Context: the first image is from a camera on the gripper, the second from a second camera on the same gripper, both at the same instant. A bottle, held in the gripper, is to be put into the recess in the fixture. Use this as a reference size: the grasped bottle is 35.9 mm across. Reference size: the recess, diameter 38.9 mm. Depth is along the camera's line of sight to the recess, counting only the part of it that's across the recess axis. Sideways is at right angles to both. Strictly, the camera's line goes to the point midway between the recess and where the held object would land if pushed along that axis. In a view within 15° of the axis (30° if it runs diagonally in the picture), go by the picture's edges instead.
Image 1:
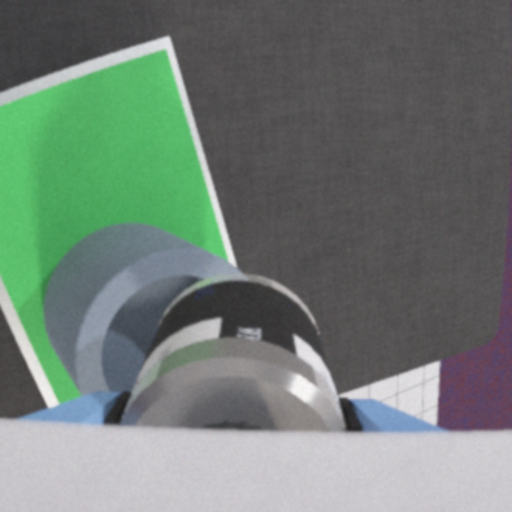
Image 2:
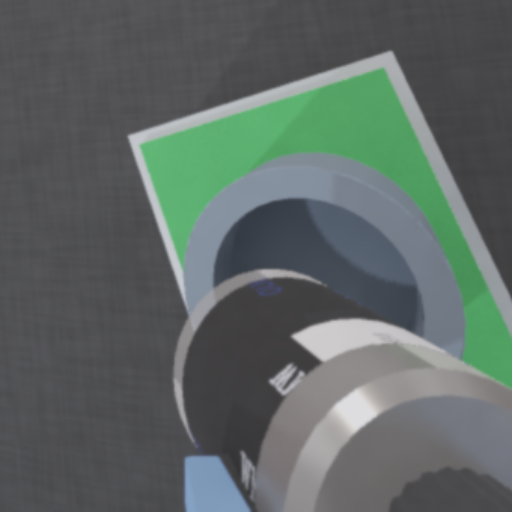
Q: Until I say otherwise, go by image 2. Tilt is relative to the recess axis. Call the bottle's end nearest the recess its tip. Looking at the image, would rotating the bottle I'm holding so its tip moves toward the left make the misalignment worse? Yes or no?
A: Yes
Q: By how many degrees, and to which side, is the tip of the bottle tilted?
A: 27° to the left
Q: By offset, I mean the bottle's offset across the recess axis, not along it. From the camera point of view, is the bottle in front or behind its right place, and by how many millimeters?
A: Behind, 9.0 mm
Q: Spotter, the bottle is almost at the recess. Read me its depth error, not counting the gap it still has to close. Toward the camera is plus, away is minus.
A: -9.0 mm
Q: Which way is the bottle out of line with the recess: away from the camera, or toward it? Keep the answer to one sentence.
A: It is out of line away from the camera.
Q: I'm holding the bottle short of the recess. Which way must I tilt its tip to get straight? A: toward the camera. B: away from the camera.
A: A
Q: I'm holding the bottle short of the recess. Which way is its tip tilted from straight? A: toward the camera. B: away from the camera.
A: B
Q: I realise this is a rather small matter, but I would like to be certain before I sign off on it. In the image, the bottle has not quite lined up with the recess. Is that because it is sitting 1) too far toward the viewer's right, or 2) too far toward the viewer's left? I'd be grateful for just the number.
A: 2
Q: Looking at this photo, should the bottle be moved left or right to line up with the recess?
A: It should be moved right.
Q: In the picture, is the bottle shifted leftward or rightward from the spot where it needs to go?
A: It's shifted leftward.
